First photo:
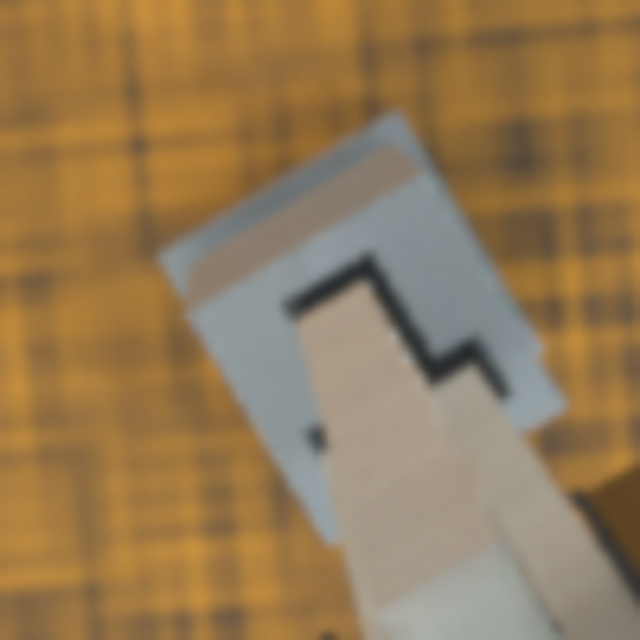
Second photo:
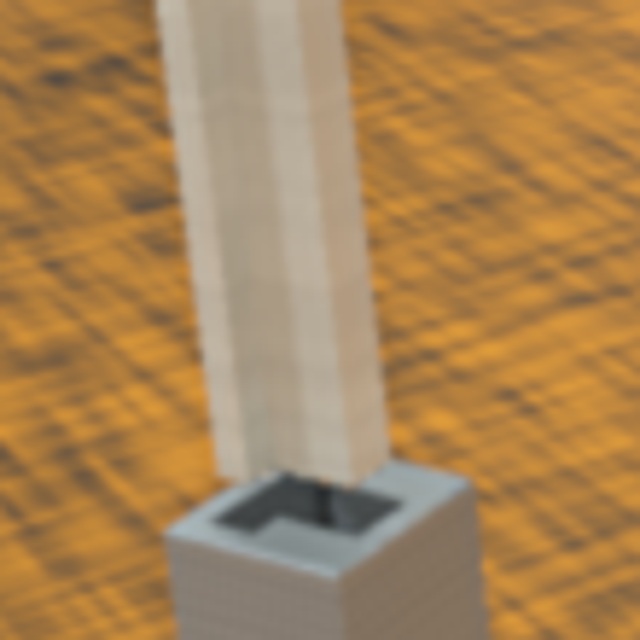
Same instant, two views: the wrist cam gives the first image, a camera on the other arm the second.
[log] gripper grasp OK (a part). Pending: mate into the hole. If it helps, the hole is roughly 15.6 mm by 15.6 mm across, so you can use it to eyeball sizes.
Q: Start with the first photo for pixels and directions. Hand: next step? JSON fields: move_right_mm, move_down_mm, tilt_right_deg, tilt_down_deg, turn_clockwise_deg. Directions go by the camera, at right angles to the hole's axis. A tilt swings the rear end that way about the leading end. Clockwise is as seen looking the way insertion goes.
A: {"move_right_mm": 0.4, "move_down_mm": -0.6, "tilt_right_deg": 0, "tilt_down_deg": 0, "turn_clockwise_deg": 0}
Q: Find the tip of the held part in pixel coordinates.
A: (374, 375)
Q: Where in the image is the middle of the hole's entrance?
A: (376, 361)
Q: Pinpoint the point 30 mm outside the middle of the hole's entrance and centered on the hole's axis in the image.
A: (405, 425)
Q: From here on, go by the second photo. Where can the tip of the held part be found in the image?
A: (318, 468)
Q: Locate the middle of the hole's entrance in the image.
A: (320, 502)
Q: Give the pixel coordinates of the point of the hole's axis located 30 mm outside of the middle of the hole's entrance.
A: (288, 224)
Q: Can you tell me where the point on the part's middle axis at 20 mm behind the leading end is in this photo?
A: (296, 283)
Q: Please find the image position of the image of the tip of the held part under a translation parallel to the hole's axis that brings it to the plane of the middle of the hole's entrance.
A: (321, 499)
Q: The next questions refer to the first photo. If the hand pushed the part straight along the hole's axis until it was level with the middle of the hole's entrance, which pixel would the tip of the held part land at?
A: (371, 369)
